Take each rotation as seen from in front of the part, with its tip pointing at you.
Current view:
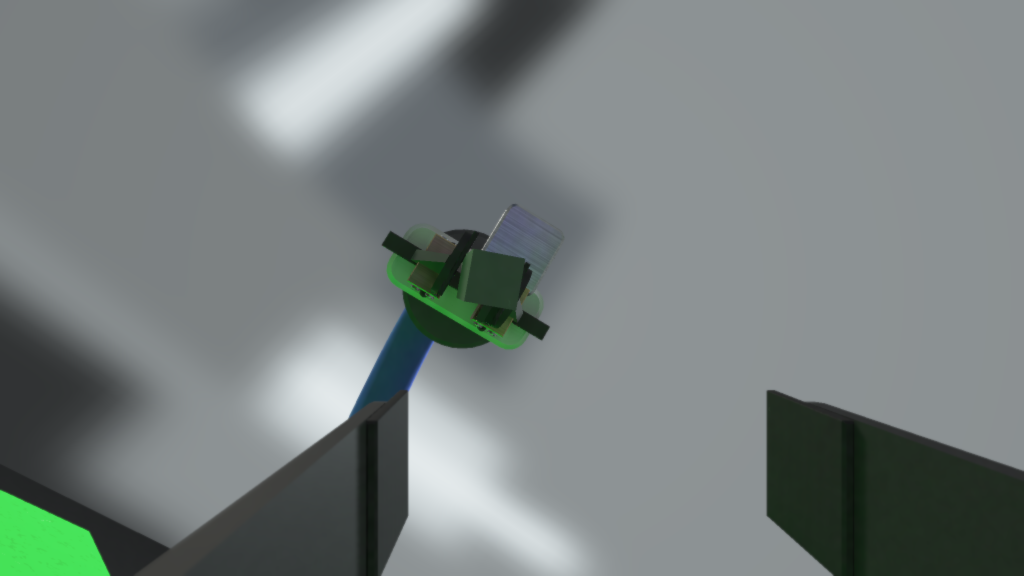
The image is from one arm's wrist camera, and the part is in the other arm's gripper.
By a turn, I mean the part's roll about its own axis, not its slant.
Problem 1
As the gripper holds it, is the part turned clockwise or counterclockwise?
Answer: Counterclockwise

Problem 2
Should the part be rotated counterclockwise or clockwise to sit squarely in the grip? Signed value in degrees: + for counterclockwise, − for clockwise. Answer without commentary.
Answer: -21
